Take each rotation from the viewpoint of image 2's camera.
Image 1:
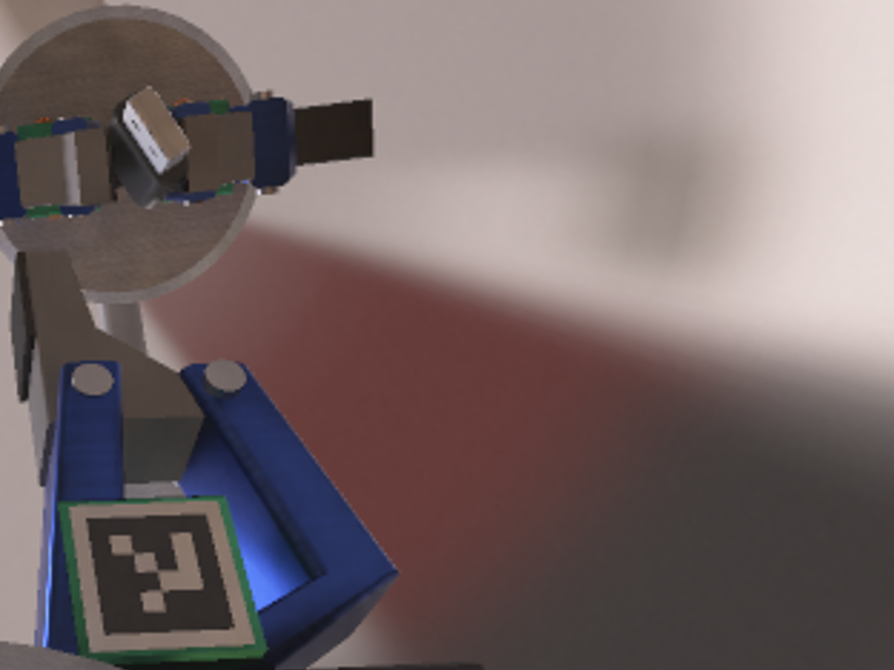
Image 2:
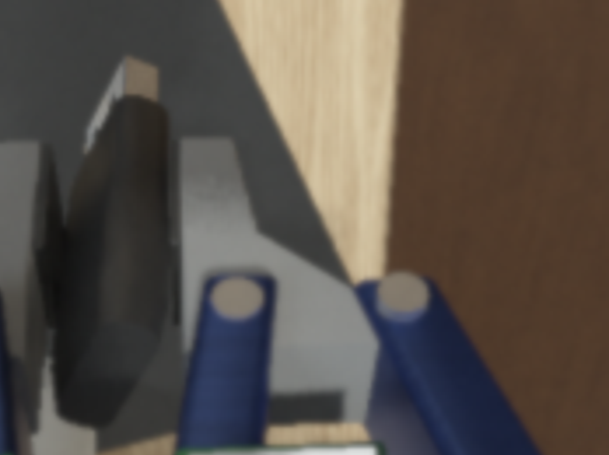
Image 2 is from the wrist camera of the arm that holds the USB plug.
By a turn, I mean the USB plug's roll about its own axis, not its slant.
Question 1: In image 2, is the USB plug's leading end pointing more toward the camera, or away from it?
Away

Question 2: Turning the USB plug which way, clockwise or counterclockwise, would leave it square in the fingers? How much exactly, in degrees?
Counterclockwise, 27 deg

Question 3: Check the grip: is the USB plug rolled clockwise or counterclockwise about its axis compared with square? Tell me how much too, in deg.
Clockwise, 27 deg

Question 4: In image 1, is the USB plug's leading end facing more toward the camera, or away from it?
Toward
